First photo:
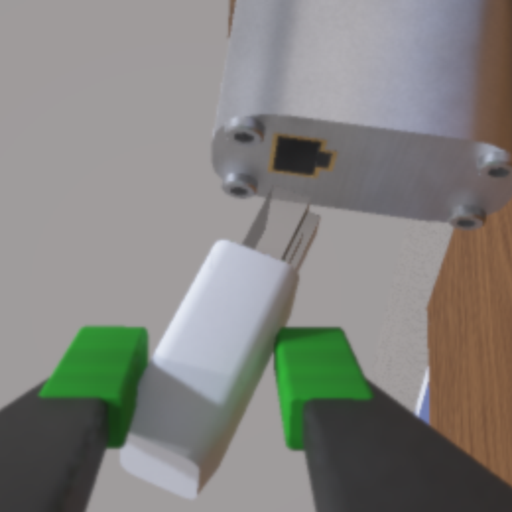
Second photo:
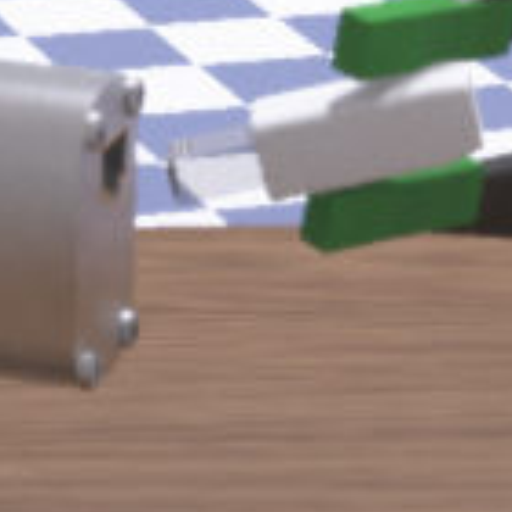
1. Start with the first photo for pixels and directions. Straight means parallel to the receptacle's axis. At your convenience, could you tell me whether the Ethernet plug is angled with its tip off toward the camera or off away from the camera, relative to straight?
Away

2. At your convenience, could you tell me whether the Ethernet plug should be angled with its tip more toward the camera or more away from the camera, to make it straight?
Toward

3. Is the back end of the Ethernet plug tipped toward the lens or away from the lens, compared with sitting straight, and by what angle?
Toward the lens, 15°

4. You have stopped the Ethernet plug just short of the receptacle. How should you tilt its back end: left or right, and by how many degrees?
Right, 15°
